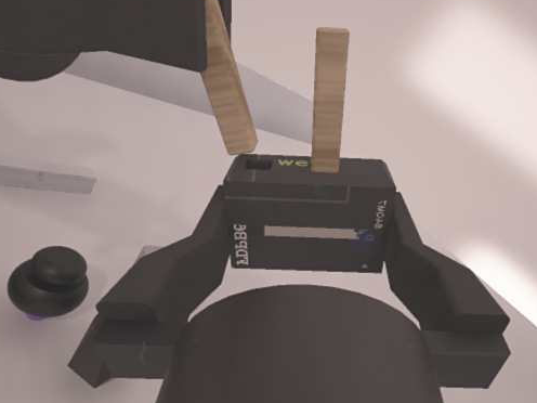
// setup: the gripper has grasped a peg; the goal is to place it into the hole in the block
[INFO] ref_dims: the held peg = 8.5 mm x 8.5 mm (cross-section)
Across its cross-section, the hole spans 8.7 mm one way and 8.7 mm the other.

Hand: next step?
Swing the peg's tail end 13 degrees right, pivoting on its tip. Roll it 4 degrees counterclockwise, as seen from its tail end. Move the peg 4 mm right and 2 mm toward the camera. Then slide it straight in.
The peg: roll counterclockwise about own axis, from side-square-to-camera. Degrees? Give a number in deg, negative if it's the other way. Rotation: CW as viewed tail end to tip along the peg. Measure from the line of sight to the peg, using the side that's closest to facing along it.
-19
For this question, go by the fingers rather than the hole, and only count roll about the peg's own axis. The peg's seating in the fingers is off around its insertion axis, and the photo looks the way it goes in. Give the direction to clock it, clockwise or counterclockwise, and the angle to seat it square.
clockwise, 12°
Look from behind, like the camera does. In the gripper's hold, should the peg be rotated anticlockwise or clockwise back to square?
It should be rotated clockwise by 12 degrees.
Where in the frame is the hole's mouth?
(258, 164)
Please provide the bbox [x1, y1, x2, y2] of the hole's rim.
[241, 158, 273, 170]
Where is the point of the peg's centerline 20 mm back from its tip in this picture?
(222, 82)
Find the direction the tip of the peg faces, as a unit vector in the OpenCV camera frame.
[0.18, 0.81, 0.56]
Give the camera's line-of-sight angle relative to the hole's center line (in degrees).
68
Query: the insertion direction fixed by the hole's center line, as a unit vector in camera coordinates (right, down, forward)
[-0.04, 0.85, 0.52]
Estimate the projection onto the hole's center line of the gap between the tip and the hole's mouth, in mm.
4
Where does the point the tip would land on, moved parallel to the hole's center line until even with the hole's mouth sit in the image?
(244, 162)
